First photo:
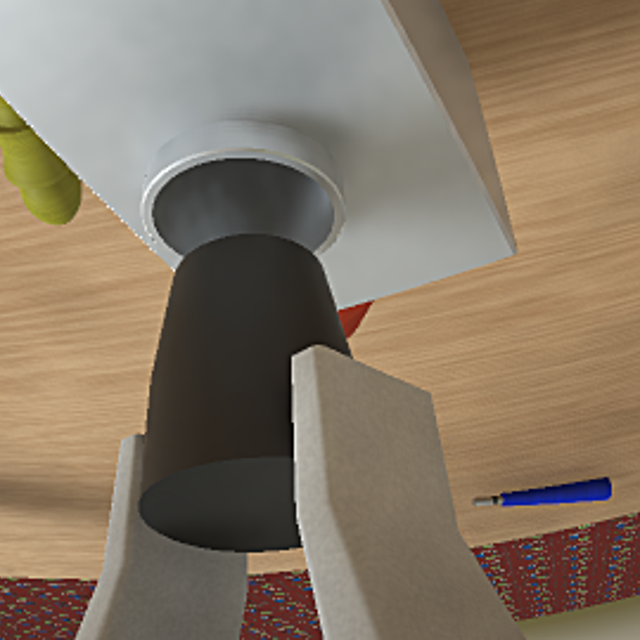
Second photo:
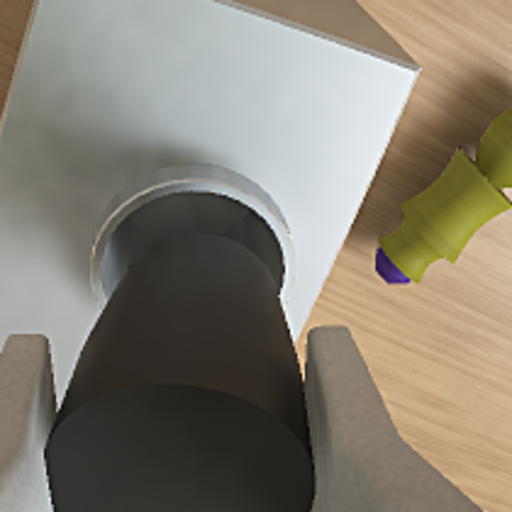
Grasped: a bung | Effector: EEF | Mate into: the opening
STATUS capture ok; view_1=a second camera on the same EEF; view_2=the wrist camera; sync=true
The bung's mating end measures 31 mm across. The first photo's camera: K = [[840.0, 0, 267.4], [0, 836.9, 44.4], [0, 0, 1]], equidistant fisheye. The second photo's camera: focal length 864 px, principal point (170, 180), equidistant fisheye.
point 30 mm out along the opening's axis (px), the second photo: (199, 380)
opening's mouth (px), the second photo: (193, 274)
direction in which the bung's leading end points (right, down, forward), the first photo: [-0.05, -0.56, 0.82]
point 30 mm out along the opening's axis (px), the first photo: (239, 370)
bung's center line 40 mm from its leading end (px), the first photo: (260, 504)
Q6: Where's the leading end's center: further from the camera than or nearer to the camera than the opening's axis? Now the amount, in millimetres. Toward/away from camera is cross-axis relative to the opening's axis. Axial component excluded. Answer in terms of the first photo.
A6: further, 2 mm
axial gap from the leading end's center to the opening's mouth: 13 mm
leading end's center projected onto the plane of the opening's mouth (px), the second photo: (195, 263)
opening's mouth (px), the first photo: (243, 219)
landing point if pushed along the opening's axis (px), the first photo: (250, 225)
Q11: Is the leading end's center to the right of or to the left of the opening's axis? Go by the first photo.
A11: right
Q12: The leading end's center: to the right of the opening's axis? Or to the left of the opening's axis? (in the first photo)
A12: right
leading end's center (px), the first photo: (249, 284)
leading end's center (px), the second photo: (198, 303)
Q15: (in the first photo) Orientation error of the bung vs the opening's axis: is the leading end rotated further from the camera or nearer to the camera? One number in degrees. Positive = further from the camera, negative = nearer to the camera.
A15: 5
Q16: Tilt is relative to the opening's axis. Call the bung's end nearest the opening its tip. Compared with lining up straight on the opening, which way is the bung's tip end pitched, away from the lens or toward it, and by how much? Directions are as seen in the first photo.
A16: Away from the lens, 5°
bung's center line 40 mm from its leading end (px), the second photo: (177, 483)
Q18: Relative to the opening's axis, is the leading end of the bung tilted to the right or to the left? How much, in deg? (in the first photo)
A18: left, 3 degrees
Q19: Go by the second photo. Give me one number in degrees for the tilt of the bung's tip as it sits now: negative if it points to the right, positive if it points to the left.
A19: -6°
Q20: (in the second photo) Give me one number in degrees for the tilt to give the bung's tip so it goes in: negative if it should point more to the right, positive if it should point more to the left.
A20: +6°
